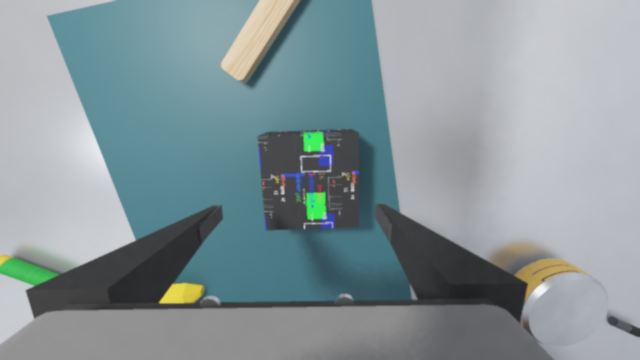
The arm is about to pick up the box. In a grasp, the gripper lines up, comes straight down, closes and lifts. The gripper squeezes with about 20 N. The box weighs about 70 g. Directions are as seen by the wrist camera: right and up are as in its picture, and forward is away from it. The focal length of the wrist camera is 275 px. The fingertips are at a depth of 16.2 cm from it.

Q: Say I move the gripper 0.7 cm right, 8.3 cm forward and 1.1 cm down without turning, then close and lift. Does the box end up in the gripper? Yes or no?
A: Yes

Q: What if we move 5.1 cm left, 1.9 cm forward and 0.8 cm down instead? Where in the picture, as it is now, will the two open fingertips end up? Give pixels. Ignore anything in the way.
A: (155, 220) and (292, 218)

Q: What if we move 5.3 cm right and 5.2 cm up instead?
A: (312, 123) and (464, 122)

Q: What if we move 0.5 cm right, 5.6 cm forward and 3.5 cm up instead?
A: (253, 159) and (366, 158)

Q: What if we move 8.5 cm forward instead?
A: (256, 200) and (356, 200)
